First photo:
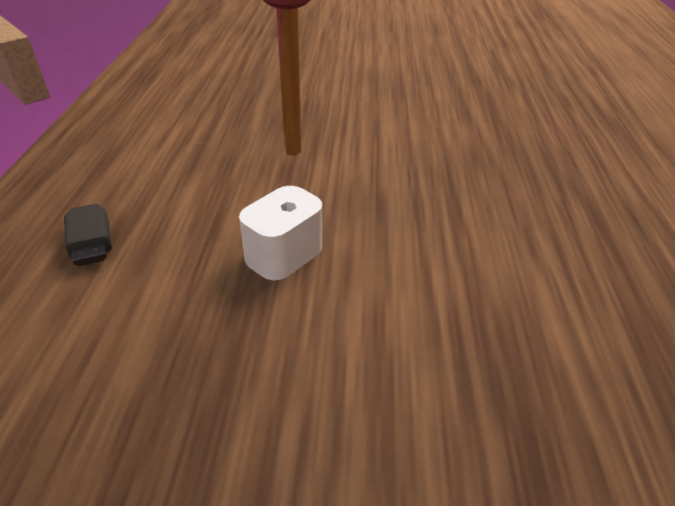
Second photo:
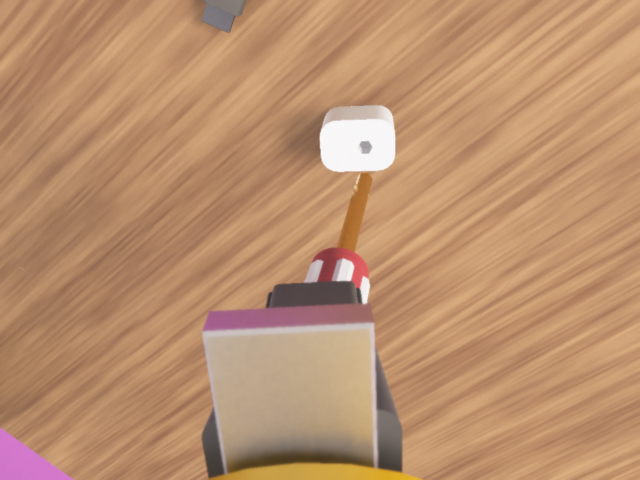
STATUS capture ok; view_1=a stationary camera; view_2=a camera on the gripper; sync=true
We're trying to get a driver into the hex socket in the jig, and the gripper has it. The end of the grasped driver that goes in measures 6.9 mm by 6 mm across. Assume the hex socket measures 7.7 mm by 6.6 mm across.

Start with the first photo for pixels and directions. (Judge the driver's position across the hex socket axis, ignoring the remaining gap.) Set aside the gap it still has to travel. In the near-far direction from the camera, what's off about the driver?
It's too near the camera.
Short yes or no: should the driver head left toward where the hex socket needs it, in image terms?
Yes
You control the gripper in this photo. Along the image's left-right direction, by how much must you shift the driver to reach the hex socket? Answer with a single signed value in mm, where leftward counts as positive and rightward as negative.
+2.8 mm
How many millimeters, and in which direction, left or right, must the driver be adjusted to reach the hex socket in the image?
2.8 mm, left
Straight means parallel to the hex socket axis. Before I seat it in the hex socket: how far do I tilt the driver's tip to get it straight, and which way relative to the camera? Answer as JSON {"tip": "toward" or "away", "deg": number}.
{"tip": "toward", "deg": 11}
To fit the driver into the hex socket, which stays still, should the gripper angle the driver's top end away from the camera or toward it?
Angle the top end 11 degrees away from the camera.
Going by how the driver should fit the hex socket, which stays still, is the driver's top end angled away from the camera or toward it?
The top end is angled 11 degrees toward the camera.
